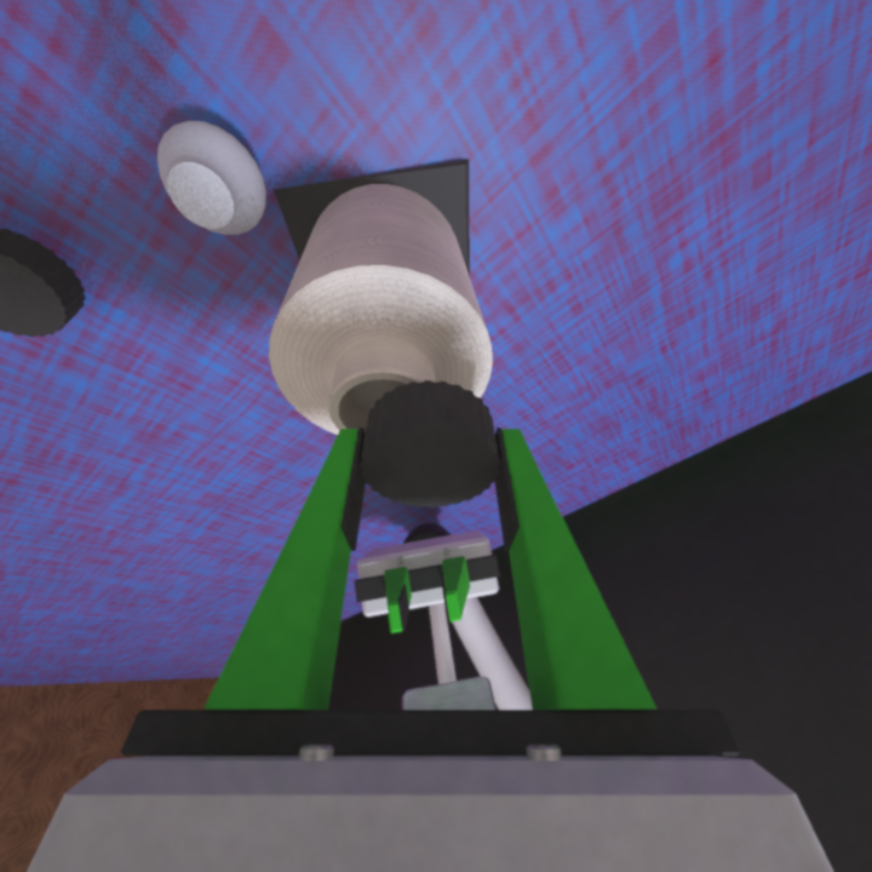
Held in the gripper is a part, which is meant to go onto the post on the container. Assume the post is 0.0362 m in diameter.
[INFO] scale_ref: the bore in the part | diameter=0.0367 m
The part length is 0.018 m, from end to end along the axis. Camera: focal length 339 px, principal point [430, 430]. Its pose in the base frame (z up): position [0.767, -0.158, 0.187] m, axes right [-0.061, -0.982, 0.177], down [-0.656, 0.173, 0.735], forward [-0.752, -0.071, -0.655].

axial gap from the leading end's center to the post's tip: 4 mm
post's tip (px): [384, 414]
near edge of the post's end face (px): [379, 372]
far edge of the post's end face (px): [388, 446]
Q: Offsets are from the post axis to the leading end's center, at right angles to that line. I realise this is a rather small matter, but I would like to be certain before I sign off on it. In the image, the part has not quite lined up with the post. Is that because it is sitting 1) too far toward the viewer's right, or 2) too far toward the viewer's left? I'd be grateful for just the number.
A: 1
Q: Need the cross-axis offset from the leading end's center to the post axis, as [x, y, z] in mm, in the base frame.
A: [4.8, 14.4, -1.5]
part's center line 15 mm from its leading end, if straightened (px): [433, 465]
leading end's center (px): [430, 428]
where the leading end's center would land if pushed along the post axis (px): [429, 419]
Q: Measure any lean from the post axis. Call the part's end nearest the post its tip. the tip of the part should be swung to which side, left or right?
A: left
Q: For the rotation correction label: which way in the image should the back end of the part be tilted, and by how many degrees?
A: Right, 4°
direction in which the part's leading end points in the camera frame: [0.00, -0.75, 0.66]
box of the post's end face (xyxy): [330, 372, 436, 446]
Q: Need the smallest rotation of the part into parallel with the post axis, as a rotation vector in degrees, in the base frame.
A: [4, 0, 0]
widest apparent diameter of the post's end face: 106 px
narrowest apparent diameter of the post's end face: 74 px
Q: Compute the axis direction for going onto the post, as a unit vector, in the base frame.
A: [0.00, -0.10, -0.99]
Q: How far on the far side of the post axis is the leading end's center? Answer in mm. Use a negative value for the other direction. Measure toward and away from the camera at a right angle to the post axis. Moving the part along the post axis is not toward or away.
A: 4
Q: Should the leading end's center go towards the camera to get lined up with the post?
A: yes
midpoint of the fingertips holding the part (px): [430, 441]
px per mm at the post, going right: 3.0
